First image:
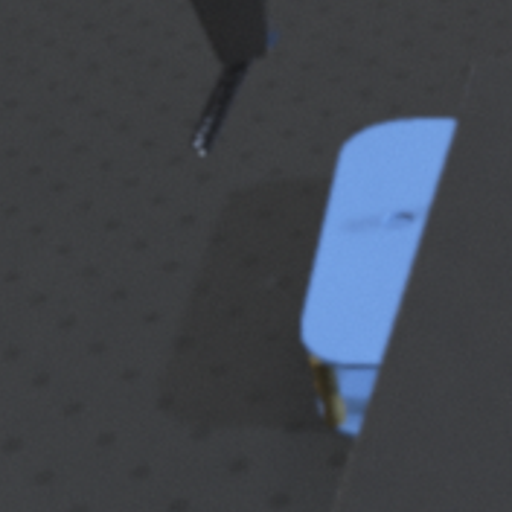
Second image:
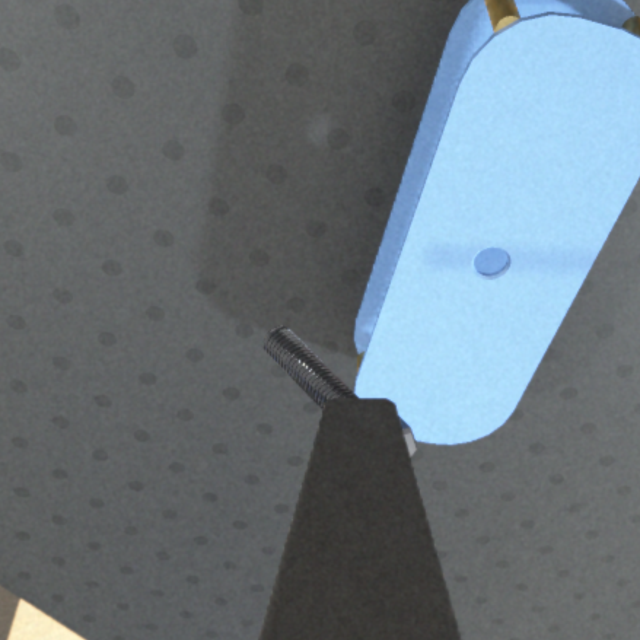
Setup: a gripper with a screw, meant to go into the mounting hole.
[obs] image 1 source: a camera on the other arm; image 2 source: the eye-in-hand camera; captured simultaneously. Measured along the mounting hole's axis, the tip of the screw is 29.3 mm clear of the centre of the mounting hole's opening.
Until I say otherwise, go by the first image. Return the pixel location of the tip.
(200, 147)

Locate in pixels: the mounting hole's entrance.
(398, 220)

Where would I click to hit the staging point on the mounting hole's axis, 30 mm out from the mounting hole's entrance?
(380, 117)

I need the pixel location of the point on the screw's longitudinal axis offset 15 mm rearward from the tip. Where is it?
(224, 93)

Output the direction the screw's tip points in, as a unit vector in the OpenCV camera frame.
[-0.48, 0.79, 0.39]

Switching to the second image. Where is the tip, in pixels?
(276, 339)

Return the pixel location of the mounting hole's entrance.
(491, 263)

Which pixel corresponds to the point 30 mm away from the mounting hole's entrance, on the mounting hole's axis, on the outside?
(509, 357)

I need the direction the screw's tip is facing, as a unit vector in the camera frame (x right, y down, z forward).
[-0.57, -0.59, 0.57]

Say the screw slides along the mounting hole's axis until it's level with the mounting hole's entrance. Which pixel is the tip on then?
(284, 247)

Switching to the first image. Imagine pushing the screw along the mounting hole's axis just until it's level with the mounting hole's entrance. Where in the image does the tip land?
(227, 247)

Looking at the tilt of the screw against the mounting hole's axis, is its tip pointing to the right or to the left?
Left

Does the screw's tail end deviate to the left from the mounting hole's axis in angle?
No

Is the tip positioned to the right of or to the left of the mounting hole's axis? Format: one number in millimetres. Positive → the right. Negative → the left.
-42.4

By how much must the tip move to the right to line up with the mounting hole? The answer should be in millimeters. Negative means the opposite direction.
42.4
